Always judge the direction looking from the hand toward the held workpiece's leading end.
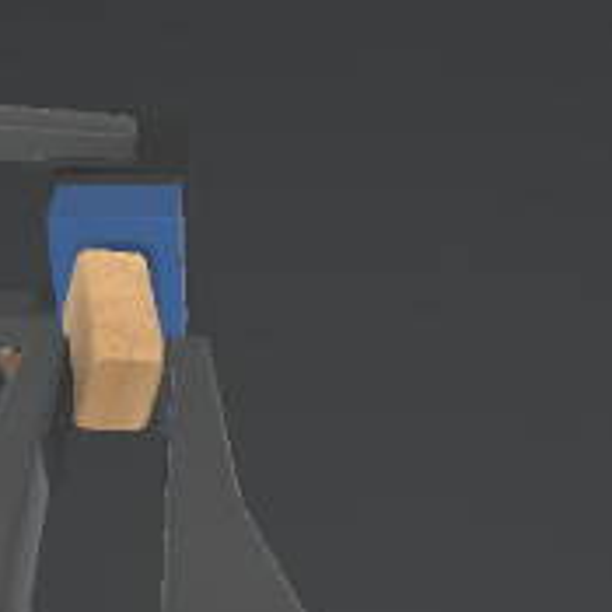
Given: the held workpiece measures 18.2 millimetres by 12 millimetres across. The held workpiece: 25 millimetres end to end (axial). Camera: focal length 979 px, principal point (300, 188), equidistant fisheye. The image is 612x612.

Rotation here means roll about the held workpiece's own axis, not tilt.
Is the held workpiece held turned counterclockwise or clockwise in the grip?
clockwise

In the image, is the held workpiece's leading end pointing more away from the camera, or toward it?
away
